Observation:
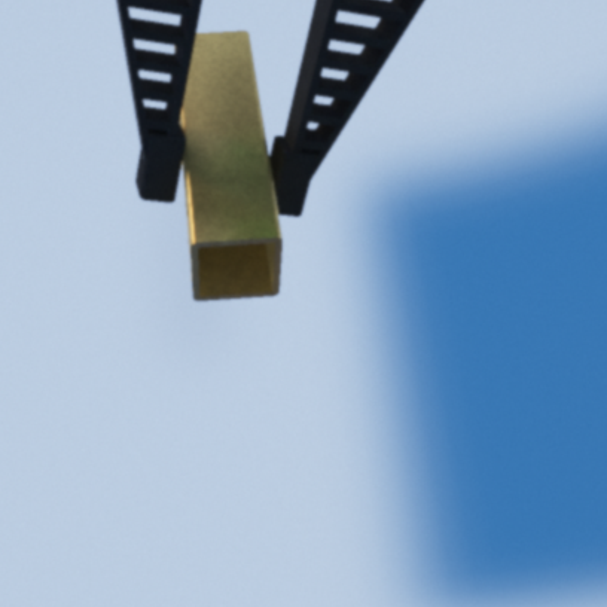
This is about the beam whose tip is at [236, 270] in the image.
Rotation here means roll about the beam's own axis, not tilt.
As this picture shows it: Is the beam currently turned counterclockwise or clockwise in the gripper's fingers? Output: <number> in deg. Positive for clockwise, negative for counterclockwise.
-15

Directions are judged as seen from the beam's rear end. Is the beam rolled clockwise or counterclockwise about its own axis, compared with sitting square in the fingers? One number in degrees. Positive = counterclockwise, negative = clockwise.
-15

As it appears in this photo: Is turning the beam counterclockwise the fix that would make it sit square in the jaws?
no
